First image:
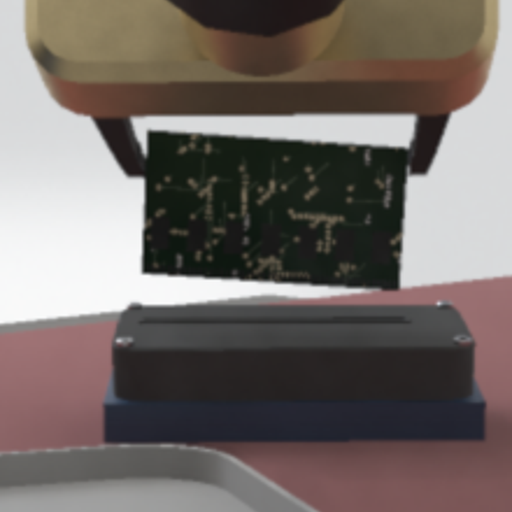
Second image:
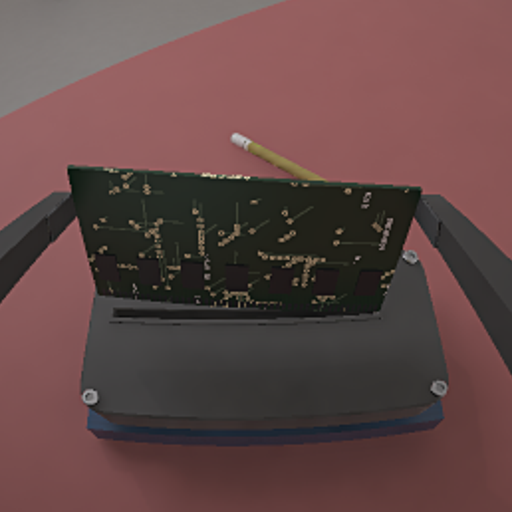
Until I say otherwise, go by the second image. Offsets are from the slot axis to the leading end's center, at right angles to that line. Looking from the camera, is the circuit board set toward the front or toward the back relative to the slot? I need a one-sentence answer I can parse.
It is set toward the front.
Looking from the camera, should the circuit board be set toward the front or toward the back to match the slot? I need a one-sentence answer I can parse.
It should be set toward the back.
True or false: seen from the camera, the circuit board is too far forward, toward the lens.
True
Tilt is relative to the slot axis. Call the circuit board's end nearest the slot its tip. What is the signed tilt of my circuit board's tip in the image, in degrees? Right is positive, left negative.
-5°
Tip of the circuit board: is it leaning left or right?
Left.
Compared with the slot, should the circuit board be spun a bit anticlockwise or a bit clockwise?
anticlockwise
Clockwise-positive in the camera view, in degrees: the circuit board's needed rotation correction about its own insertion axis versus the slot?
-2°
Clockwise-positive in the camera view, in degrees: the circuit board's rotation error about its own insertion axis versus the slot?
2°
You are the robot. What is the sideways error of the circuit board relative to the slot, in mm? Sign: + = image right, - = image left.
-1.9 mm
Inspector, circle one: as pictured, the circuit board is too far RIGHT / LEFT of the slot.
Left
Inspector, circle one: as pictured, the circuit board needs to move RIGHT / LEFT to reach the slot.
Right
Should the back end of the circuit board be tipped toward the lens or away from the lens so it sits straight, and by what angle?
Toward the lens, 13°
